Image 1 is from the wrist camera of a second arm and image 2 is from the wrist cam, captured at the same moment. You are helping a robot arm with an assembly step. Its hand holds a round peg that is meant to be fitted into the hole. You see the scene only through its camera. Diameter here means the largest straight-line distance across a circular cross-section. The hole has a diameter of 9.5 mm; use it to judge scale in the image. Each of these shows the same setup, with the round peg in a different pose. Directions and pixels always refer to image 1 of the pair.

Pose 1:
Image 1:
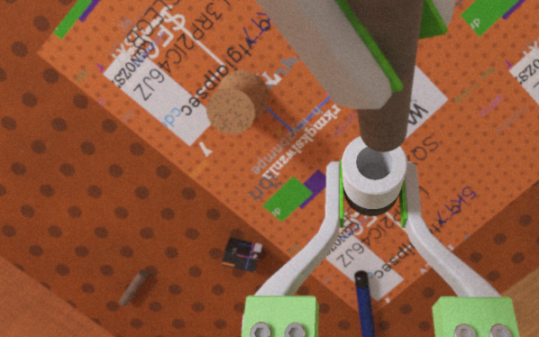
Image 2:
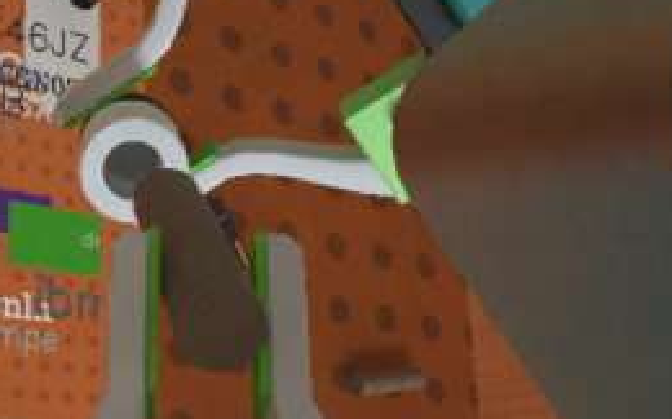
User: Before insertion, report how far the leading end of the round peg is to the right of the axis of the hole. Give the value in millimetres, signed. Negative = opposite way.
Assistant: 0.9
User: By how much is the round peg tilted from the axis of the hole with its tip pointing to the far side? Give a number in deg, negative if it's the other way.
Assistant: 2.2

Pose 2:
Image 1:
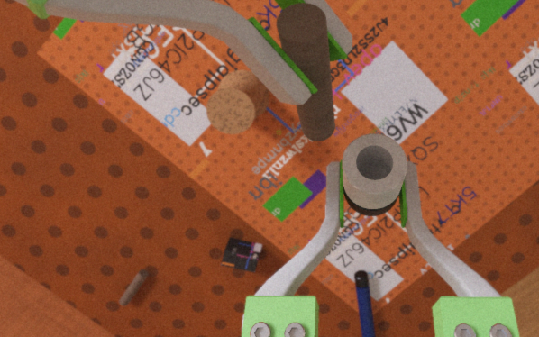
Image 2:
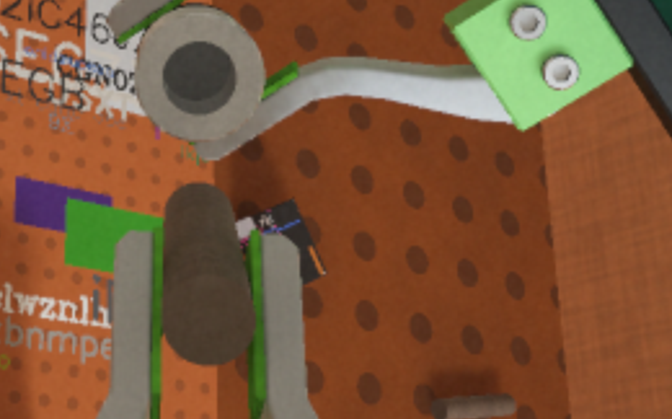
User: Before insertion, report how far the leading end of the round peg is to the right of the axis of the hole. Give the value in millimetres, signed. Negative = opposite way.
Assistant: -14.3
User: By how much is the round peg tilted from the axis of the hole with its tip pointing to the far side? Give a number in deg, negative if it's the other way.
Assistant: -0.8

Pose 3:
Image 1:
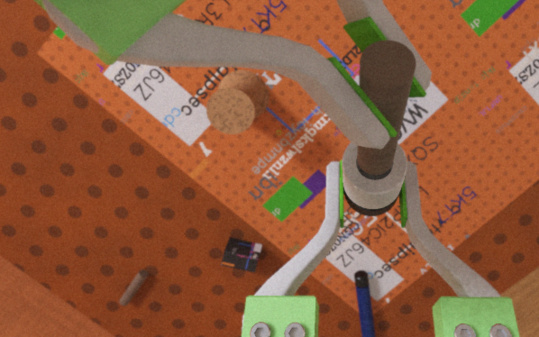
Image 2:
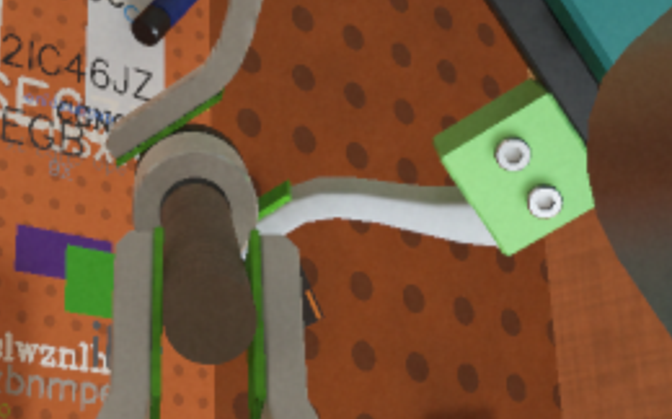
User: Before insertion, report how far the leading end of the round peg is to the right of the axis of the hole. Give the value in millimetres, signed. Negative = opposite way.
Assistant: 0.0
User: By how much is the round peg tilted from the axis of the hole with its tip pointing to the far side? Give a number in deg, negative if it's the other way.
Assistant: 0.0

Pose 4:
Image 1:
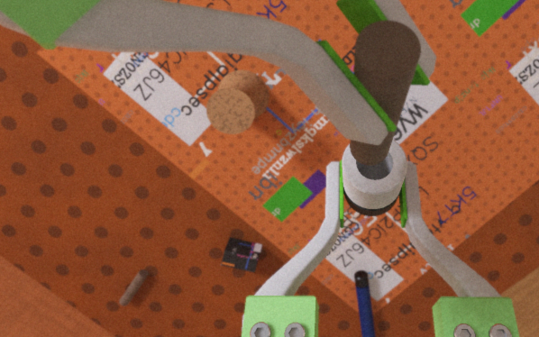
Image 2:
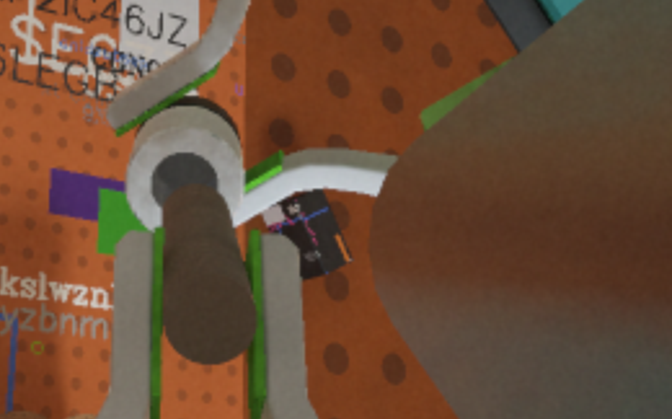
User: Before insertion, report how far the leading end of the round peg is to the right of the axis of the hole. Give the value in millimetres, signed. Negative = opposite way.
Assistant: -1.6
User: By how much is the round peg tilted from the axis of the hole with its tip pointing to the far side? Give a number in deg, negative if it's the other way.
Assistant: 4.0

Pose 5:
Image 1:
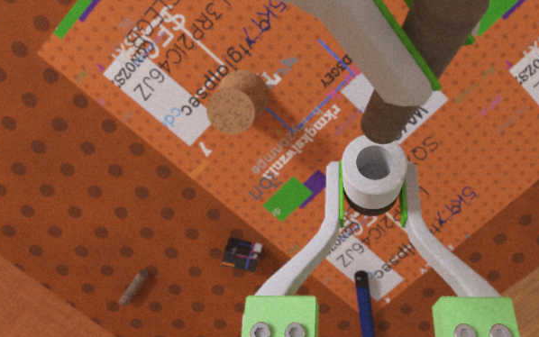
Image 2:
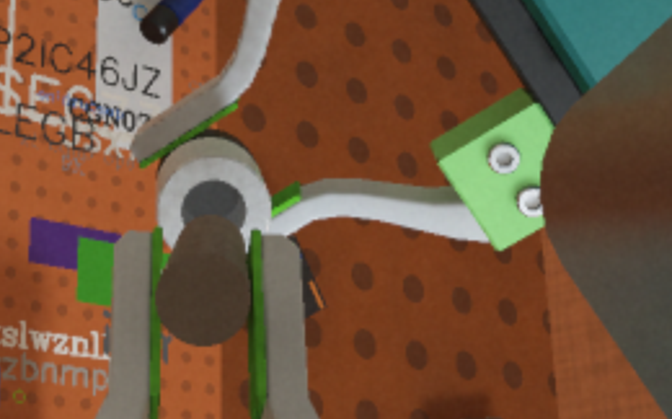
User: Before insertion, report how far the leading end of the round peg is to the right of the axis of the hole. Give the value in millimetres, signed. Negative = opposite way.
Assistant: 0.3
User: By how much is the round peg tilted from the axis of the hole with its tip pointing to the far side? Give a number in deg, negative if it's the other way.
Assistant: 0.5
